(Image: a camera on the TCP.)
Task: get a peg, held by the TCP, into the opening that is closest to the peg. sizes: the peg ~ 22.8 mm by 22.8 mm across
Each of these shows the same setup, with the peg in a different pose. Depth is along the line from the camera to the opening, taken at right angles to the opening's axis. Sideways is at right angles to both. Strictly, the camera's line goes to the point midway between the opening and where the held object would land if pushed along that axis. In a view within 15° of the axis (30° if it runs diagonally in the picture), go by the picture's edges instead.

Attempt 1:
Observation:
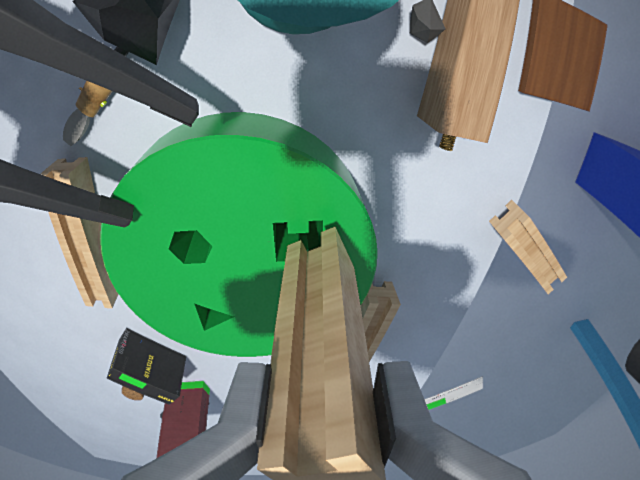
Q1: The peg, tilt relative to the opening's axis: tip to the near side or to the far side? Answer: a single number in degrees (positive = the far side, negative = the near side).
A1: 9

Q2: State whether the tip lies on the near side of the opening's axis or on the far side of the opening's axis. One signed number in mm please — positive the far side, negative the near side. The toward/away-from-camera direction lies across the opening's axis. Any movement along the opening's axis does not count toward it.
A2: 2

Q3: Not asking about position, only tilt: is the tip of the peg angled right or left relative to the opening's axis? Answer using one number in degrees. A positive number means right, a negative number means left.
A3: 5

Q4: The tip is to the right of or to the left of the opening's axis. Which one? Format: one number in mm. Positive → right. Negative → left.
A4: 10

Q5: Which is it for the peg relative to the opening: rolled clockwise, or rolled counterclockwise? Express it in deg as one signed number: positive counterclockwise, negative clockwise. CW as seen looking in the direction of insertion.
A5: 24
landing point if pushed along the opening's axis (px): (318, 241)
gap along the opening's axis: 11 mm

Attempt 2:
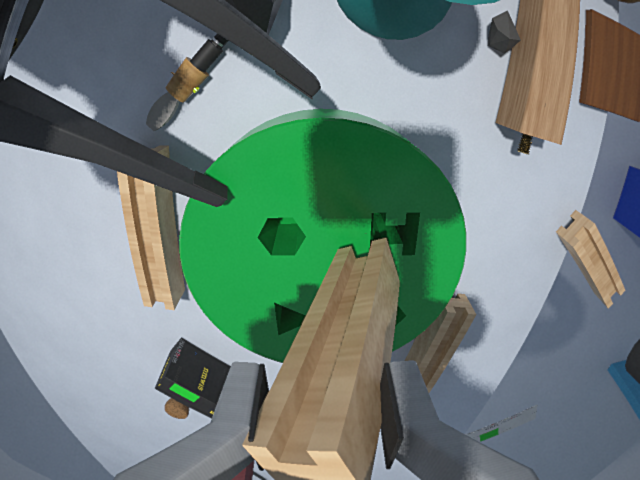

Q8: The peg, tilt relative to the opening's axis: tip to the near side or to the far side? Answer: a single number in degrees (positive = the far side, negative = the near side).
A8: 8

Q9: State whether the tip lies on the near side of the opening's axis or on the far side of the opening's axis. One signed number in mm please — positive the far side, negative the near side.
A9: 5

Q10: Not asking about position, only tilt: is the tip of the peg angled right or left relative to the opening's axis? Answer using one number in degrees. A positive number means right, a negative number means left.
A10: 13

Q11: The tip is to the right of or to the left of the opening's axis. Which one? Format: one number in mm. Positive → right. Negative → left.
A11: -16

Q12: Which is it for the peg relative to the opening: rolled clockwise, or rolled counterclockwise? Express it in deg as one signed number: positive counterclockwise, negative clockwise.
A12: 21
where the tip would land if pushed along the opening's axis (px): (366, 253)
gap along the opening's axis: 11 mm

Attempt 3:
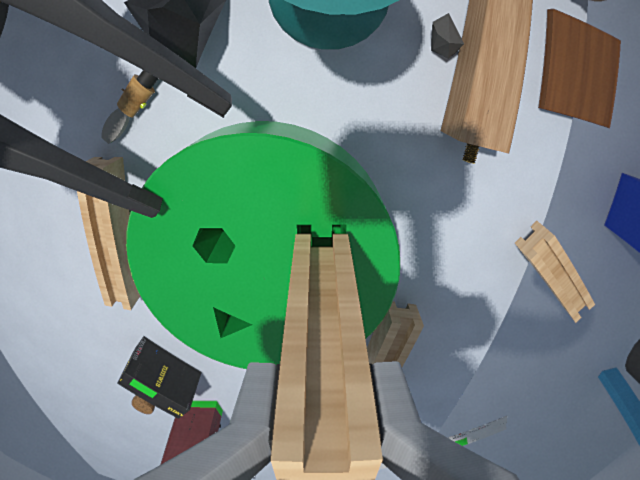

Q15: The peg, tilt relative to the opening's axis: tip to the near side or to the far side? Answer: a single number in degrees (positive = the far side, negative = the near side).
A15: 0

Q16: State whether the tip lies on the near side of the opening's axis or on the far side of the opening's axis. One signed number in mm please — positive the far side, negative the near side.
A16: 0

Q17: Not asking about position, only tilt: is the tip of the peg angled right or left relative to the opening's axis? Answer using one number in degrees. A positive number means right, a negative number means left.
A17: 0

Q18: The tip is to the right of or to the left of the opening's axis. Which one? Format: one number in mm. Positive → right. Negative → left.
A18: 0

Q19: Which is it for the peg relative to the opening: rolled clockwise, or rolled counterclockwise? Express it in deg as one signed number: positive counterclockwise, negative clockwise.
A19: 0
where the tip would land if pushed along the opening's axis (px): (321, 246)
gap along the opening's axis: 10 mm

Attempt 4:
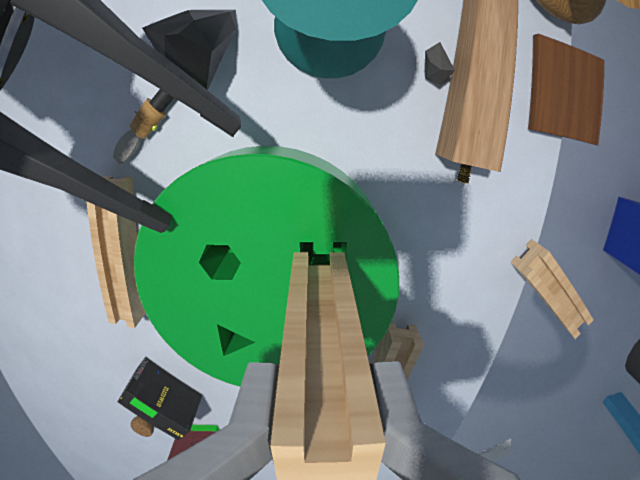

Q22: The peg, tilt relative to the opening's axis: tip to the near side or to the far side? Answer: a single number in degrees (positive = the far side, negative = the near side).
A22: 1

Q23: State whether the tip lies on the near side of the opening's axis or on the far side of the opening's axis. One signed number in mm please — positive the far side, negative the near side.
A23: 0

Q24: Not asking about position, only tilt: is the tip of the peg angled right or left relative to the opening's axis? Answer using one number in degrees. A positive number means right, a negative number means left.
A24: -1

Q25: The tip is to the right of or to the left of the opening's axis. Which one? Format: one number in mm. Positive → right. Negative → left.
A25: -2

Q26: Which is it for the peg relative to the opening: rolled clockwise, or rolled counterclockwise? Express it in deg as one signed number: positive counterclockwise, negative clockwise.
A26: 0
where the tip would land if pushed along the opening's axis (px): (318, 263)
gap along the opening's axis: 12 mm
